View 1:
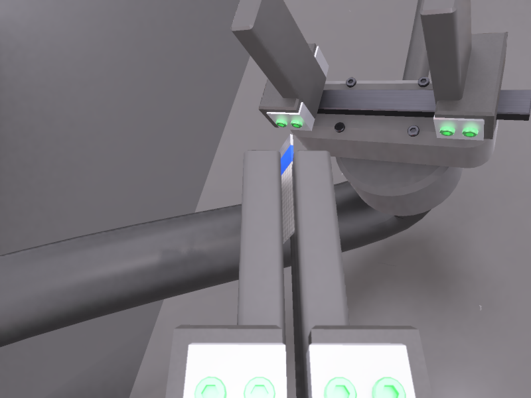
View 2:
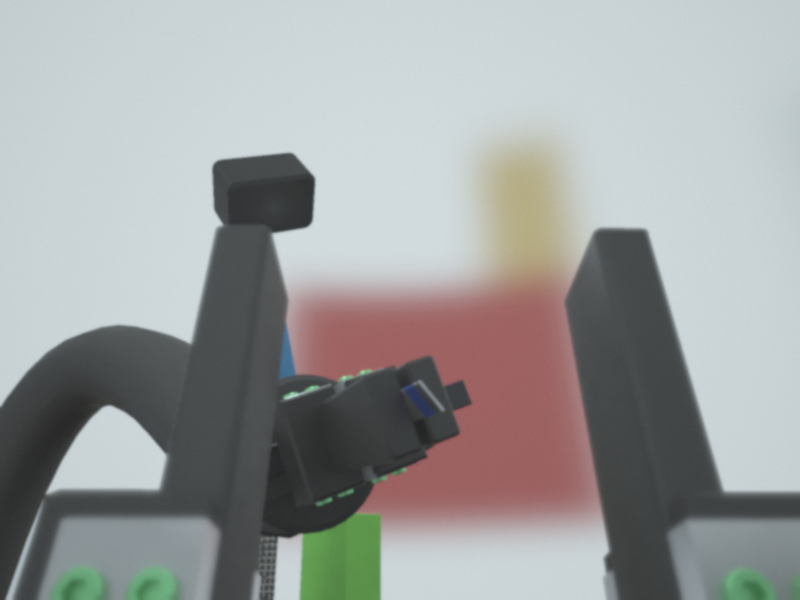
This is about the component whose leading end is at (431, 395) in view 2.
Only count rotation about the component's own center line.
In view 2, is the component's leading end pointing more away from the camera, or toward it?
Toward
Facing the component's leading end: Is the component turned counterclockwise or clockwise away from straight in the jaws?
Counterclockwise
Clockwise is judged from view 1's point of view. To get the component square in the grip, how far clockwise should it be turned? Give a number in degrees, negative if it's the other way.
-22
